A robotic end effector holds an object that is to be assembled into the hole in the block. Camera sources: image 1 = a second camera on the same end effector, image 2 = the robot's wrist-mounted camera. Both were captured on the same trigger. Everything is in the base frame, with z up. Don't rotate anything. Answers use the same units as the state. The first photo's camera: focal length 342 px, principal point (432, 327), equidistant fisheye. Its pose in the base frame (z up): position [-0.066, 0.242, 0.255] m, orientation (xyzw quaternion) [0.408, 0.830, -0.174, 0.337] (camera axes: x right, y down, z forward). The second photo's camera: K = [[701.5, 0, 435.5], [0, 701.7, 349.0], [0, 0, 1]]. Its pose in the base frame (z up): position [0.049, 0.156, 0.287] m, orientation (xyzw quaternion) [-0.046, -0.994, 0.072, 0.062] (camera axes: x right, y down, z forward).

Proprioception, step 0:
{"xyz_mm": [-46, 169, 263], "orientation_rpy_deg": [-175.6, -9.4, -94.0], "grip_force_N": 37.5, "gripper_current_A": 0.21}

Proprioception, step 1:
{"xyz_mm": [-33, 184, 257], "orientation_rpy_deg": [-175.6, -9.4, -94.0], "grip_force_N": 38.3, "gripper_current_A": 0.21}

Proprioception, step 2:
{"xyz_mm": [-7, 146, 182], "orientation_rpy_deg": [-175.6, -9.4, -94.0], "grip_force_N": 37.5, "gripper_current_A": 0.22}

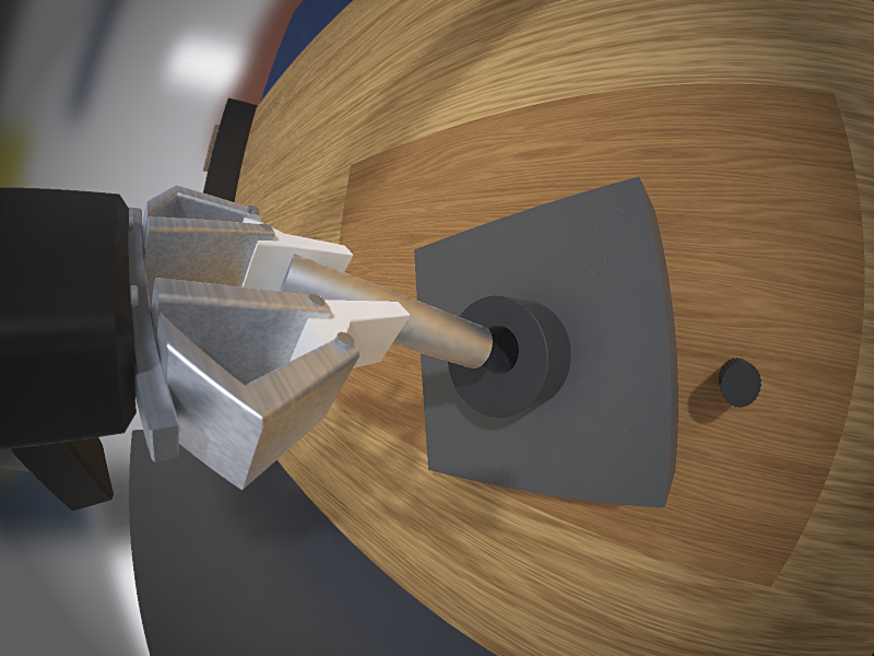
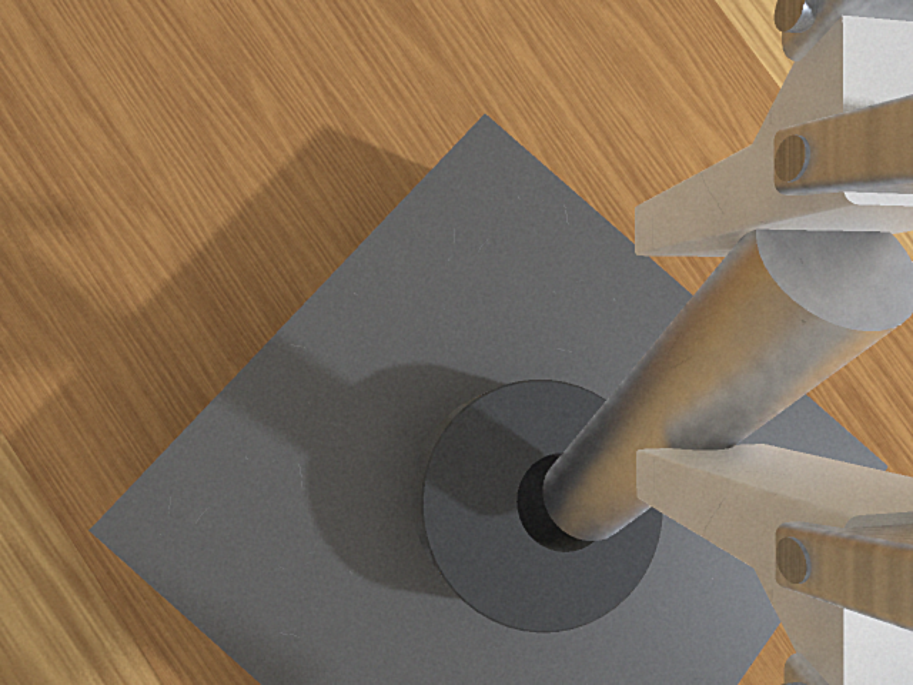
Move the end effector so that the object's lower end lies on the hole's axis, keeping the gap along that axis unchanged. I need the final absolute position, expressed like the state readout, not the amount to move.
[-6, 148, 182]
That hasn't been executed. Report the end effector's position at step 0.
[-46, 169, 263]
